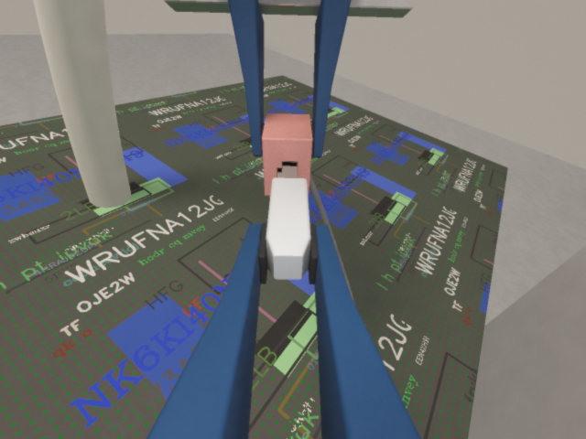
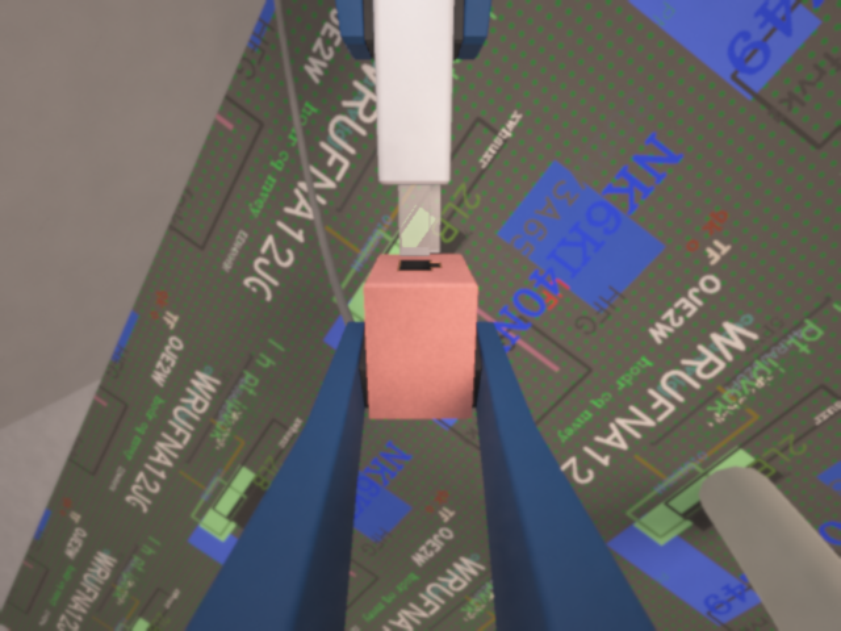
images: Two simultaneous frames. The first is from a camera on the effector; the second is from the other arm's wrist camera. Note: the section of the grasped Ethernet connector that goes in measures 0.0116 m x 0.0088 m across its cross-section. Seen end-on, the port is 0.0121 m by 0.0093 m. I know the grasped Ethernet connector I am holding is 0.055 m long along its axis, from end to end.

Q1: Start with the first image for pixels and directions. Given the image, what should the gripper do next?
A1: It's lined up and straight, so guide it straight in.
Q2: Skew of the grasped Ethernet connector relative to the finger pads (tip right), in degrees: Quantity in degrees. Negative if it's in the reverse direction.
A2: 0
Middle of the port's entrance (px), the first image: x=289, y=173
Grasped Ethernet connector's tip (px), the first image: x=289, y=176
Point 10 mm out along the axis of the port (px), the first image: x=289, y=184
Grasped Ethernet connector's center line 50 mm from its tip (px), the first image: x=288, y=256
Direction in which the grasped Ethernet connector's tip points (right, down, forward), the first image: [0.00, -0.64, 0.77]
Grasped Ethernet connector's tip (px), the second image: x=415, y=251
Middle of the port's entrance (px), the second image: x=415, y=265
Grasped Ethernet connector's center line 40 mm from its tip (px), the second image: x=414, y=50
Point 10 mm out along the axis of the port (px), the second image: x=415, y=221
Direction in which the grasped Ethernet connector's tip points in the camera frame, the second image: [0.00, 0.94, 0.33]
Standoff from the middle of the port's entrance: 3 mm
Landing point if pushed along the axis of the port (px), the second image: x=415, y=265
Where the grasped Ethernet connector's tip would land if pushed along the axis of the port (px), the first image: x=289, y=173
